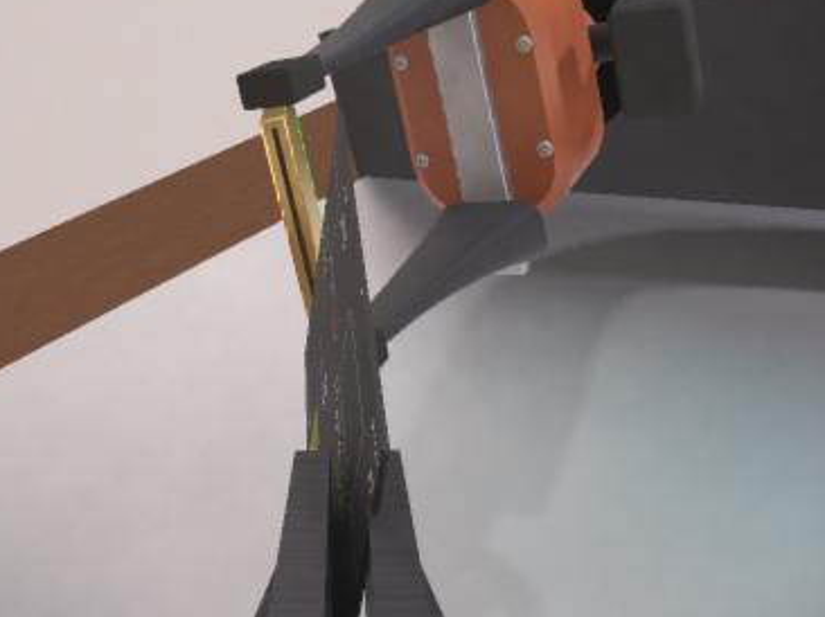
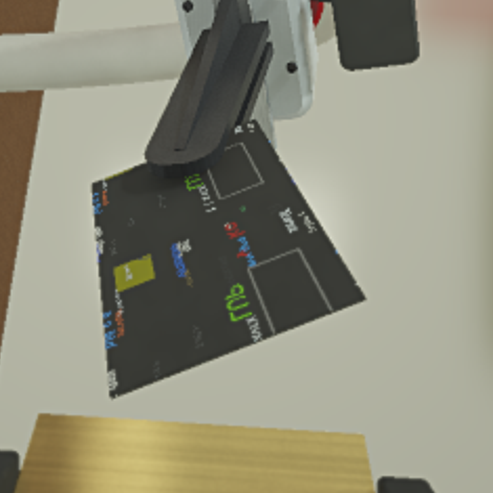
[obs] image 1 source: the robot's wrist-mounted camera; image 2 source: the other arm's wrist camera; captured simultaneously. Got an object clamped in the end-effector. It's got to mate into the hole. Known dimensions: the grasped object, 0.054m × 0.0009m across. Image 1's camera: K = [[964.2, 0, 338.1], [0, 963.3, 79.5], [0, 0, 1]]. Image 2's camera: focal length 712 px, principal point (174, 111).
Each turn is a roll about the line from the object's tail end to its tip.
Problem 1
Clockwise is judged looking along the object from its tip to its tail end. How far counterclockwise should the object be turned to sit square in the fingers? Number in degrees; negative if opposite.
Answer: -8
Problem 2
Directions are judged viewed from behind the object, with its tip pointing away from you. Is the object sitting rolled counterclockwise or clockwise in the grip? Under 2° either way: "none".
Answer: clockwise
